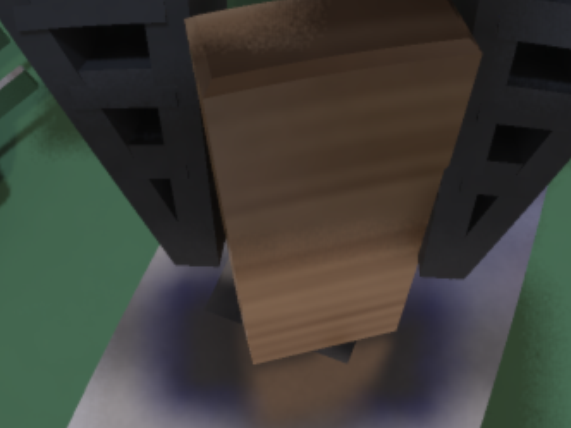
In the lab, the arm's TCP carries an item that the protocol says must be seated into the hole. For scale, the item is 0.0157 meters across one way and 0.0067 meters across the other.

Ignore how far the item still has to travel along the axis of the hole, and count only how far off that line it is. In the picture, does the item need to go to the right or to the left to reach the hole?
It needs to go to the left.
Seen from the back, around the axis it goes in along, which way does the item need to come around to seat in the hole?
Clockwise
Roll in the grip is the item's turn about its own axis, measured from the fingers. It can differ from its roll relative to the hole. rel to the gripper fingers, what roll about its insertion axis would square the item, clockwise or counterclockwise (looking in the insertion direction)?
clockwise
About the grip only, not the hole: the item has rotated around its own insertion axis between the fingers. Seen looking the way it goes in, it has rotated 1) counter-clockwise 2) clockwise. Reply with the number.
1
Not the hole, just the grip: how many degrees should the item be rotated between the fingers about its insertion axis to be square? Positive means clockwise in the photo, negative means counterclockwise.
17°
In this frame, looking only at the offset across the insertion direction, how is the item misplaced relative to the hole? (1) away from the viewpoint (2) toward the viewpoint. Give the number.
2
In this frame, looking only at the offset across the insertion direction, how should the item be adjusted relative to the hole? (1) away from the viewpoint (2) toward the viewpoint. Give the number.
1
